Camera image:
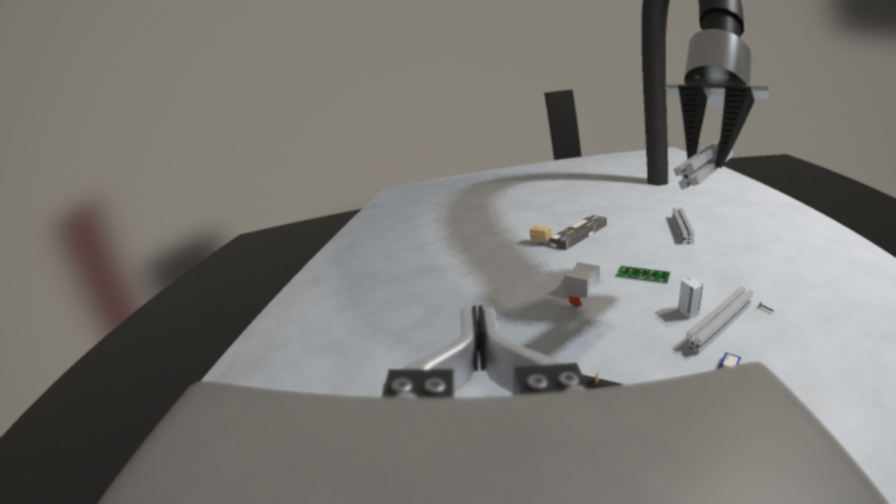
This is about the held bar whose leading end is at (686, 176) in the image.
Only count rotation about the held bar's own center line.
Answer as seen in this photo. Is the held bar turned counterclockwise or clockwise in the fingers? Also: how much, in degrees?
Counterclockwise, 23°
